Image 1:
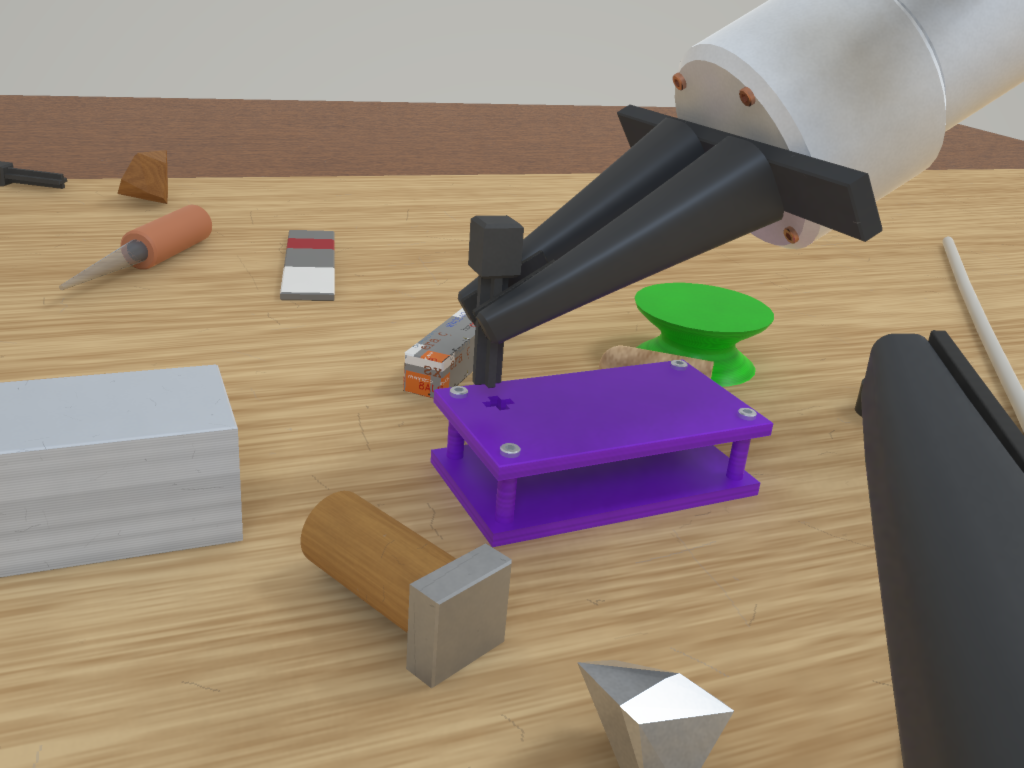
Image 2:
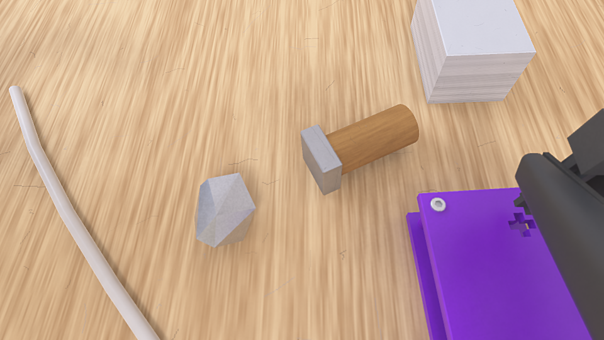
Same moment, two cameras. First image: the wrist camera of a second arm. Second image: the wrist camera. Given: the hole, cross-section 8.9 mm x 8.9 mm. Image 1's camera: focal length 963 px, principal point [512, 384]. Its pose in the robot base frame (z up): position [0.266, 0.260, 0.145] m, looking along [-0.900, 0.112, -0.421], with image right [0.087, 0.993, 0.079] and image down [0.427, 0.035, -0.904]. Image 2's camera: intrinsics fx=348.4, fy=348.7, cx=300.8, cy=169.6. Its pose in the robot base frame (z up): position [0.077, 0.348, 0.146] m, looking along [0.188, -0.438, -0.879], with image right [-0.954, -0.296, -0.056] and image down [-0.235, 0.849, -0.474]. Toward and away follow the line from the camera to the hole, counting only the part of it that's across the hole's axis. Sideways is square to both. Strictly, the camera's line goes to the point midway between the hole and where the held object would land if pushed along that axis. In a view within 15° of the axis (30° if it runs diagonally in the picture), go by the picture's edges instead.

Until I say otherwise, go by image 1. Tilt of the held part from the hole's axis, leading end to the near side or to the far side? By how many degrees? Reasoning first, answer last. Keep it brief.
If it were straight, the held part would be seen about 65° from end-on
It's seen about 67° from end-on
Its back end leans 67 - 65 = 2° to the far side, so its leading end points to the near side
=> near side, 2 deg

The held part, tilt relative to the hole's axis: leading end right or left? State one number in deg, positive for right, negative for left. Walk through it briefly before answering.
Leading end at [486, 383]
30 mm back along its center line: [493, 279]
If it were straight, that would be at [494, 281]
The difference has a component of 1.1 px left
At about 3.75 px/mm, that's 1.1 / 3.75 = 0.3 mm
Its back end leans asin(0.3 / 30) = 1° that way, so its leading end points right
=> 1

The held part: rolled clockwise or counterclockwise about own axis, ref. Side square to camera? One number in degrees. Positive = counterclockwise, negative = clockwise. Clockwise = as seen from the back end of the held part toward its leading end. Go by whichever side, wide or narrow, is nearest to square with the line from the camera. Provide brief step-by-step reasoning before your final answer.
Across its leading end, its midline runs from [474, 384] to [498, 382]
Square to the camera, that would run from [474, 382] to [499, 384]
So it's rolled about 21° counterclockwise
=> 21

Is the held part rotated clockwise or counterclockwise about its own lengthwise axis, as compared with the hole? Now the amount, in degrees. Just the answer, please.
clockwise, 4 deg

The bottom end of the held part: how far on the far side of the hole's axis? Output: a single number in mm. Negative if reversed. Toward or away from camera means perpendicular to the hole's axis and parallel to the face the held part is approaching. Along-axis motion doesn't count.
-2.9

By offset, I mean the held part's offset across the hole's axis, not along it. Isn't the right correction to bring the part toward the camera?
No

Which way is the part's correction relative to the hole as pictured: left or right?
Right

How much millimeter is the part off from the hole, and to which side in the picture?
3.8 mm to the left
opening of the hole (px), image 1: [498, 402]
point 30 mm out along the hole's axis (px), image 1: [506, 304]
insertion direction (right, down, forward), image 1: [-0.08, 0.90, 0.42]
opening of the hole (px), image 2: [522, 224]
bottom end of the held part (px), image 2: [525, 204]
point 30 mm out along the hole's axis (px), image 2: [576, 188]
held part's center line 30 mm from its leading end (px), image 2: [587, 161]
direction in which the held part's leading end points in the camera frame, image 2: [0.01, 0.47, 0.88]
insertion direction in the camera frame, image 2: [0.06, 0.47, 0.88]
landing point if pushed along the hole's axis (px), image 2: [514, 212]
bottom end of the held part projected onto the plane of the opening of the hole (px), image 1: [484, 406]
